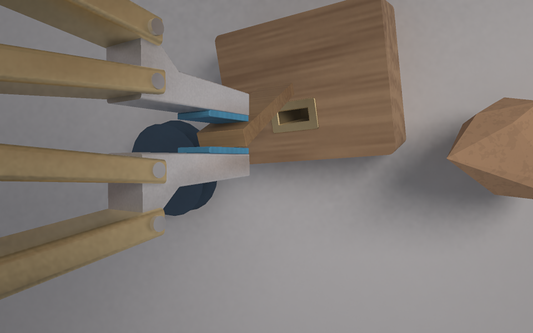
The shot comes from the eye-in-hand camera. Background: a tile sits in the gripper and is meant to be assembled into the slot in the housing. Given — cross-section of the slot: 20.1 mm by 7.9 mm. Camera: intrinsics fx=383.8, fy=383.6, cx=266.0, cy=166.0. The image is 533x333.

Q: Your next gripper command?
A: Tilt the tile's rear end 12 deg toward the top of the picture and 11 deg to the far side, pivoting on its tip. Turn it 3 deg counterclockwise, as seen from its rear end. Shift the tile 16.5 mm toward the bottom of the picture and 1.1 mm to the near side. Then push it straight in.
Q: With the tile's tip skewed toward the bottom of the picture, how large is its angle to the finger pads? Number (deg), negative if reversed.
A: -22
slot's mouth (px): (292, 116)
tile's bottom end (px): (277, 90)
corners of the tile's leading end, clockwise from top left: (260, 86), (292, 82), (294, 94), (262, 97)
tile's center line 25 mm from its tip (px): (266, 100)
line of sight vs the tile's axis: 18 deg
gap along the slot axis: 13.9 mm
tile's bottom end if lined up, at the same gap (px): (283, 118)
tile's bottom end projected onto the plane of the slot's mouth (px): (287, 89)
